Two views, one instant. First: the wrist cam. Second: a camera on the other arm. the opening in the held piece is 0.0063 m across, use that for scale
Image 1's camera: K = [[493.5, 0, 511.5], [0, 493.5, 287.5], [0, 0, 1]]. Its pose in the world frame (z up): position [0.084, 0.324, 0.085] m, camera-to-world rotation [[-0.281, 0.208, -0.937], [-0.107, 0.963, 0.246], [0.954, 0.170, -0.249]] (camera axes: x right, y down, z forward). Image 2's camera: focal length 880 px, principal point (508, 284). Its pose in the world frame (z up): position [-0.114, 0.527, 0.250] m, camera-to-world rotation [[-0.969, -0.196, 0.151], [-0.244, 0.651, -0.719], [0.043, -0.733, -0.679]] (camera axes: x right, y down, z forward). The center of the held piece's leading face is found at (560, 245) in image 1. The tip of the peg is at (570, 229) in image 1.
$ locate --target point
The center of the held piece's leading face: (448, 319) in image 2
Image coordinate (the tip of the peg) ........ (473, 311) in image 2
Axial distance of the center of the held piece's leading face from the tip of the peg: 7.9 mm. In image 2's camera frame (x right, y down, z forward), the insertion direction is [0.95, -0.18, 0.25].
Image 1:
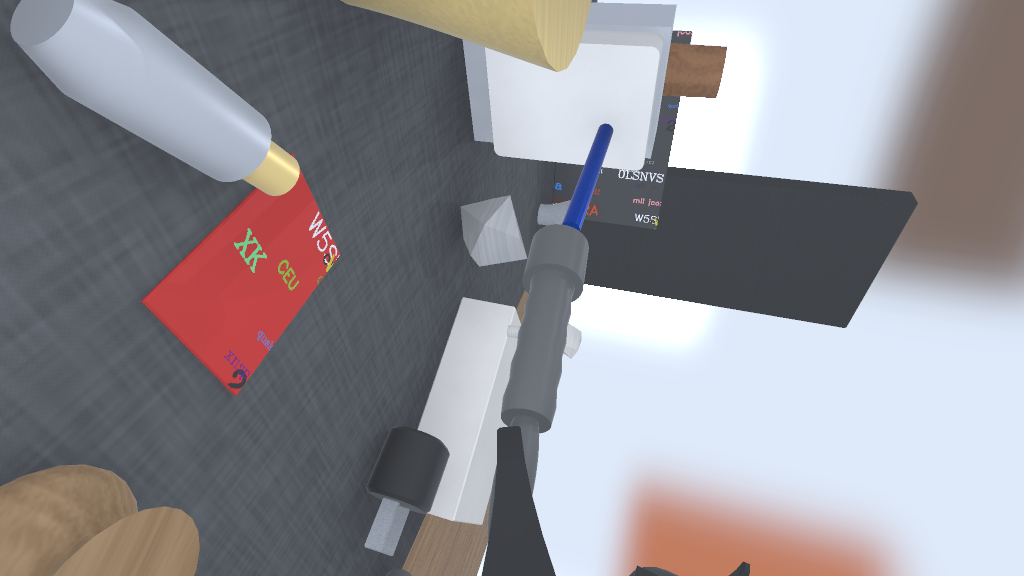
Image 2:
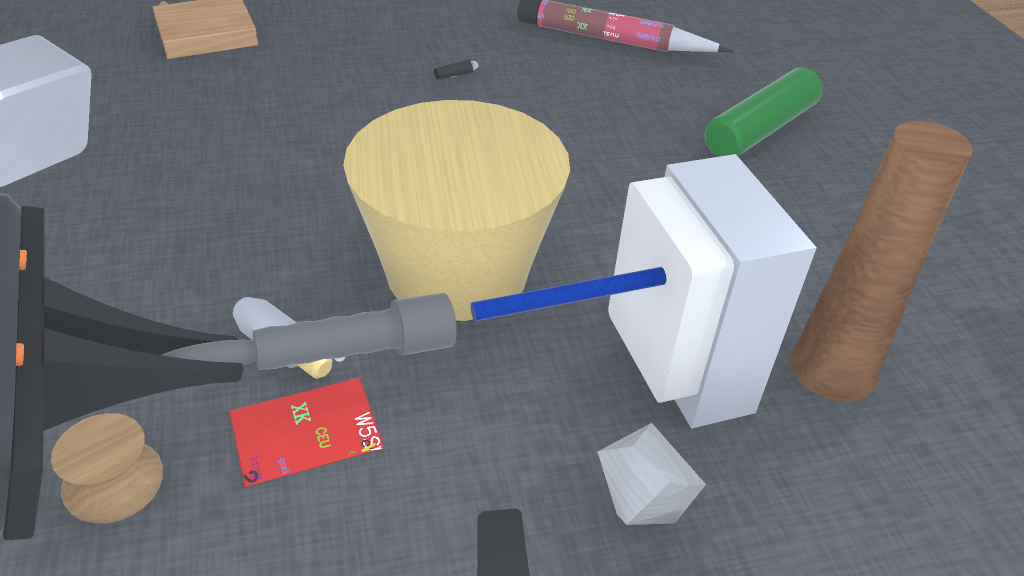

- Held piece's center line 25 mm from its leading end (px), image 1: (547, 310)
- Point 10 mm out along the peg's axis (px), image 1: (562, 250)
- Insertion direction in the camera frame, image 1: [0.30, -0.68, 0.67]
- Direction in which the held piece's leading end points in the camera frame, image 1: [0.20, -0.73, 0.65]
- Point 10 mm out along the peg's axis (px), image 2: (441, 317)
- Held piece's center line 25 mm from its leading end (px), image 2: (367, 332)
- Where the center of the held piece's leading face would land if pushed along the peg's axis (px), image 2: (473, 314)
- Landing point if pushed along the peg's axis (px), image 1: (566, 229)

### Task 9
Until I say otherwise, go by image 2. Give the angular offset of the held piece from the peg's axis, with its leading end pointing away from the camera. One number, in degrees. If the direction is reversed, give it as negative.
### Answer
6

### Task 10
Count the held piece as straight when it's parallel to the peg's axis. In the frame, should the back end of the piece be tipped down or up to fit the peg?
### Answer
down

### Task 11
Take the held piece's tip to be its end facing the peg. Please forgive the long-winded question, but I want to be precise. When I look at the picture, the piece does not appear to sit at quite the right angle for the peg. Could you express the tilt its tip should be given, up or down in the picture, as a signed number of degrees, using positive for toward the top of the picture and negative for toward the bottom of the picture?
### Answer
+2°

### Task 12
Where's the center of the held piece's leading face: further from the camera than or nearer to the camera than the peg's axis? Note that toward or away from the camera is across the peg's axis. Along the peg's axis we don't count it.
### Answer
Further

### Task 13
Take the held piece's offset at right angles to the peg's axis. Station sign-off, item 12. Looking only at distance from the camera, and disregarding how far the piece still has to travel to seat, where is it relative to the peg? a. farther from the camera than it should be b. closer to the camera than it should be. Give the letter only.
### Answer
a

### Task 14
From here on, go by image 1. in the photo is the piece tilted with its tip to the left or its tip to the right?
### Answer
left

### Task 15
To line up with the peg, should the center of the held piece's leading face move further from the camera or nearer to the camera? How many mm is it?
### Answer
0.4 mm nearer
